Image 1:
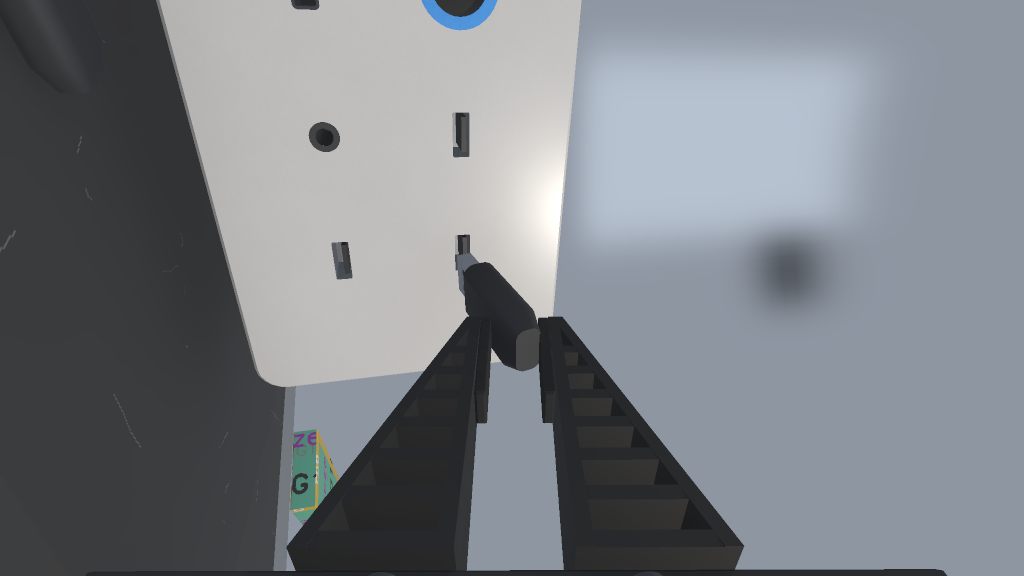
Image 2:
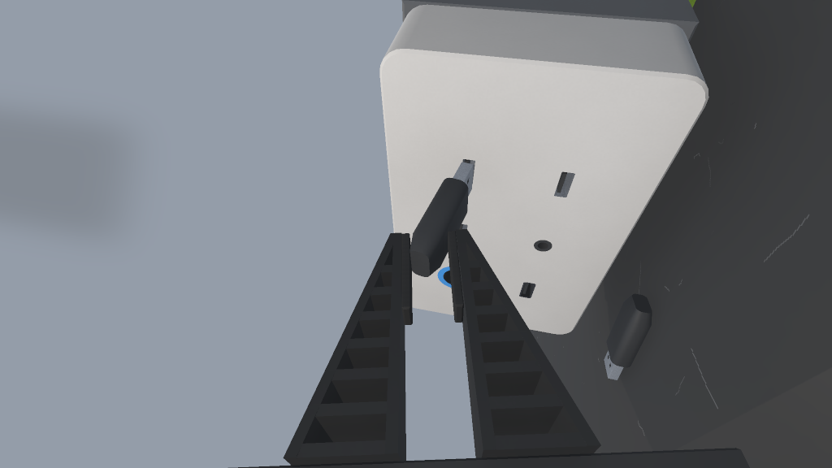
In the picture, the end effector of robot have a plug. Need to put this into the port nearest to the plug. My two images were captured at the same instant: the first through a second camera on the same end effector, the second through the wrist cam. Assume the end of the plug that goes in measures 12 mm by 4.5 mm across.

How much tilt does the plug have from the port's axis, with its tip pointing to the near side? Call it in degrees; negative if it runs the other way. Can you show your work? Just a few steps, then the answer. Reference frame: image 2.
Tip at (467, 175)
30 mm back along its center line: (436, 232)
If it were straight, that would be at (454, 236)
The difference has a component of 0.8 px to the far side
At about 1.97 px/mm, that's 0.8 / 1.97 = 0.4 mm
Its back end leans asin(0.4 / 30) = 1° that way, so its tip points to the near side
=> 1
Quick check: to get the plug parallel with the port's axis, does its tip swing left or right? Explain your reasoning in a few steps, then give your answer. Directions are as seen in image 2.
Tip at (467, 175)
30 mm back along its center line: (436, 232)
If it were straight, that would be at (454, 236)
The difference has a component of 17.8 px left
At about 3.07 px/mm, that's 17.8 / 3.07 = 5.8 mm
Its back end leans asin(5.8 / 30) = 11° that way, so its tip points right
=> left
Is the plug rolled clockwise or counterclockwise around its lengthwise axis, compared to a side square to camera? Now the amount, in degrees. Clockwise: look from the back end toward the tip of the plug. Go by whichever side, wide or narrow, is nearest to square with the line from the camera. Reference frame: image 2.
counterclockwise, 19°
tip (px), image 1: (464, 271)
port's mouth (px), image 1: (462, 252)
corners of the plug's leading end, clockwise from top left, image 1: (456, 255), (470, 252), (472, 286), (458, 289)
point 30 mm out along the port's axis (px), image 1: (479, 300)
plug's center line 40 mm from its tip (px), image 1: (520, 341)
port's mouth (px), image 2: (467, 172)
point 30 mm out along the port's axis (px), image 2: (455, 229)
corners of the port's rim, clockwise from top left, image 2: (462, 158), (475, 160), (472, 184), (460, 183)
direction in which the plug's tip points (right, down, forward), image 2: [0.40, -0.71, 0.58]
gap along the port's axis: 5.9 mm
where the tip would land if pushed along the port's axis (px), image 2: (469, 165)
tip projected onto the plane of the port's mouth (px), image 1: (461, 262)
